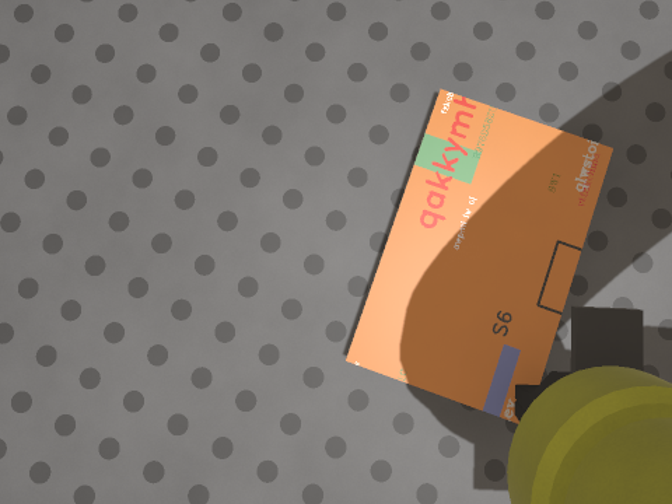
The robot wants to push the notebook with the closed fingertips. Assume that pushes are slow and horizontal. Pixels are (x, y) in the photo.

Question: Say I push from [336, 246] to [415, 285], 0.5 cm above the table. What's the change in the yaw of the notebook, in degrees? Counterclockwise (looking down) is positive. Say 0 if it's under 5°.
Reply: 17
